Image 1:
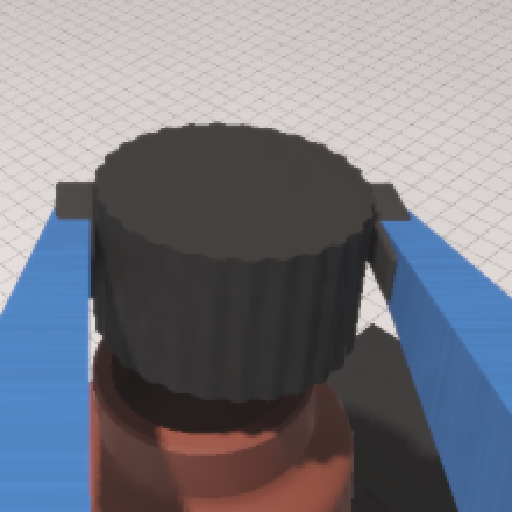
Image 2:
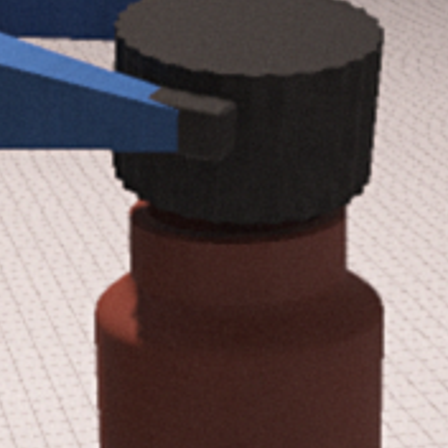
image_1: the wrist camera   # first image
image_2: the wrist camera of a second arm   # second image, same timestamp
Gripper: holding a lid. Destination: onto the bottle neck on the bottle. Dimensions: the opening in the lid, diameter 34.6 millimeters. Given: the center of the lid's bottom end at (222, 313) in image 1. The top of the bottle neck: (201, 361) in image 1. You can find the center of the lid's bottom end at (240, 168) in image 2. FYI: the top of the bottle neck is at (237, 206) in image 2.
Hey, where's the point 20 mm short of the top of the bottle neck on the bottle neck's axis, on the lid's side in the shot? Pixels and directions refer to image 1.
(194, 259)

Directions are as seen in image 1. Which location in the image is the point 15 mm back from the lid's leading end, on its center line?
(228, 226)

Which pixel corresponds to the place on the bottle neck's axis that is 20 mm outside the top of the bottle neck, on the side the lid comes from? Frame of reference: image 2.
(236, 77)

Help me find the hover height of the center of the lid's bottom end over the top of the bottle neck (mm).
7

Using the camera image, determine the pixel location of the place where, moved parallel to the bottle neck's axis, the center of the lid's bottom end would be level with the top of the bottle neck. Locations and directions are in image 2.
(241, 214)

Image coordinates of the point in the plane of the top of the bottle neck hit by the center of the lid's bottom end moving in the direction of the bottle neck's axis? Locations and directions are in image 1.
(224, 348)

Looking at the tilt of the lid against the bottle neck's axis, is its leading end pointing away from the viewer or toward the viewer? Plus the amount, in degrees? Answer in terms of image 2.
9° away

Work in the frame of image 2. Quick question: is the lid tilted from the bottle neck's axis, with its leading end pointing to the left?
Yes

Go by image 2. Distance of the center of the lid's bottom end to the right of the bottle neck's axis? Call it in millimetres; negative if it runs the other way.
1

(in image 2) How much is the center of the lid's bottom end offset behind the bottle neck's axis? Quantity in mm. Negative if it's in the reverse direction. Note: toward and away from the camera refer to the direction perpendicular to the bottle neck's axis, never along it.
-4

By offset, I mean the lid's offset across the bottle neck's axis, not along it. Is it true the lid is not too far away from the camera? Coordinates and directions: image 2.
Yes
